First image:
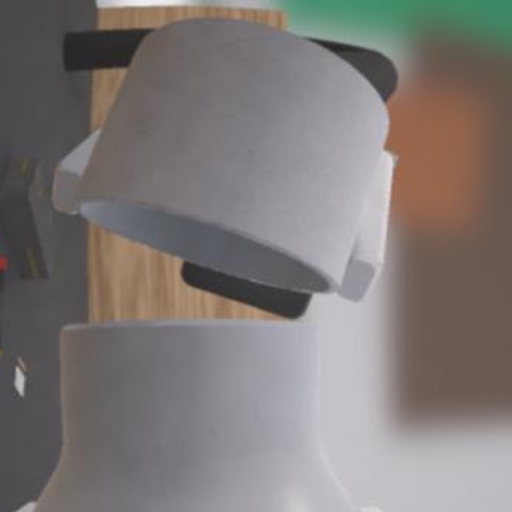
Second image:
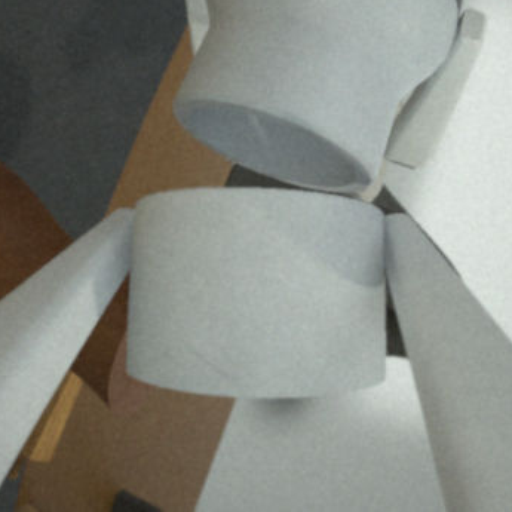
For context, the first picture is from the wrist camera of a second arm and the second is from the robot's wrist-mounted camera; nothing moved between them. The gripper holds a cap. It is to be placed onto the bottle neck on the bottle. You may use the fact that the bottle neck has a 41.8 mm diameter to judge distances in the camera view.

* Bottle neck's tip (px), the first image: (190, 325)
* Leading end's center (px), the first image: (204, 249)
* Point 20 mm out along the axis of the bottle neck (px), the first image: (191, 206)
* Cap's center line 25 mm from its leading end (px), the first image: (251, 118)
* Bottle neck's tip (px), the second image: (270, 151)
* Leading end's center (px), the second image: (259, 215)
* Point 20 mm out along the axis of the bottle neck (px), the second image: (233, 249)
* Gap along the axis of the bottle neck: 12.5 mm
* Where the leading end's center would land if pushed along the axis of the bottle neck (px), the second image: (281, 154)
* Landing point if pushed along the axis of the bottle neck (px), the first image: (204, 325)
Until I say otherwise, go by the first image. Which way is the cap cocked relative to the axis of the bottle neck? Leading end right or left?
Left
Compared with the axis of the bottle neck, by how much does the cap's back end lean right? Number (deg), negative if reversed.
18
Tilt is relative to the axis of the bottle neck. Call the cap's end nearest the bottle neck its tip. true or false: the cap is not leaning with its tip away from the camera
false
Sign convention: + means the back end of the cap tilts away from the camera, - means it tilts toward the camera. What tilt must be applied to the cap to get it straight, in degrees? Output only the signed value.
+2
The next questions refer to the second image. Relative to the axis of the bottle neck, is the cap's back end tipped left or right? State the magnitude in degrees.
Right, 18°
